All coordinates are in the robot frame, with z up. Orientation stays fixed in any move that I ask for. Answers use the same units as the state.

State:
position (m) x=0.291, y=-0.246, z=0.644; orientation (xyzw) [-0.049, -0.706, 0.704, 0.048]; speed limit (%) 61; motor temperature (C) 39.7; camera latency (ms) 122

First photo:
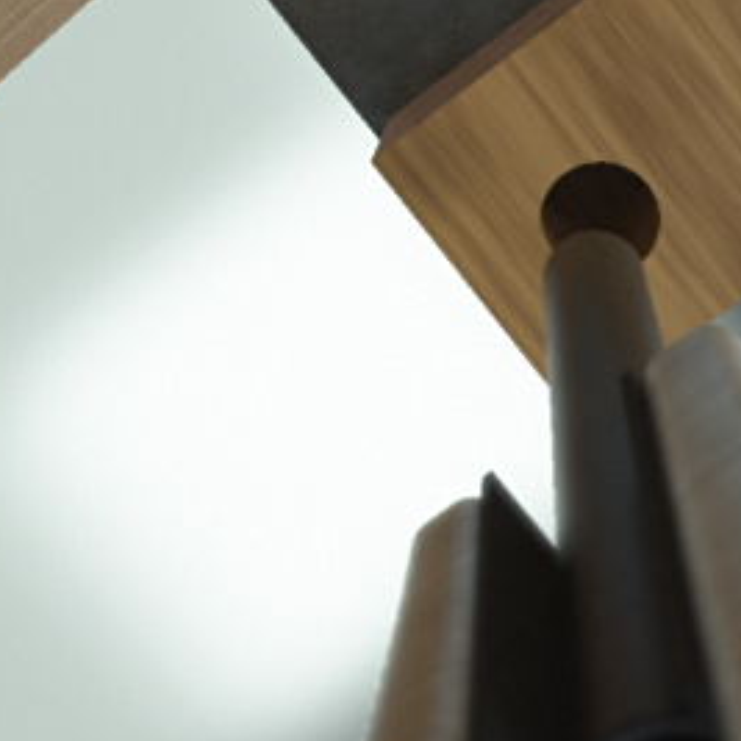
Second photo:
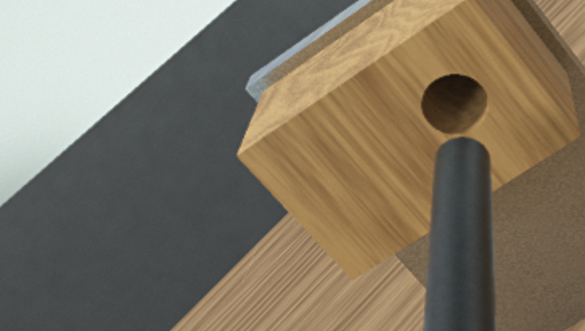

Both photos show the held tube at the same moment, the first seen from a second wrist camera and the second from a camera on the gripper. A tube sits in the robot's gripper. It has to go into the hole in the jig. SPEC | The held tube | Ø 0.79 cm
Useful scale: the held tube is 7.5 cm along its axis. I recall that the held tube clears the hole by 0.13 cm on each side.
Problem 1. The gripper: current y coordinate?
-0.246 m
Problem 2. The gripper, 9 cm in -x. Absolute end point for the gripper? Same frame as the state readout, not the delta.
x=0.201, y=-0.246, z=0.644
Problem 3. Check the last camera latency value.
122 ms
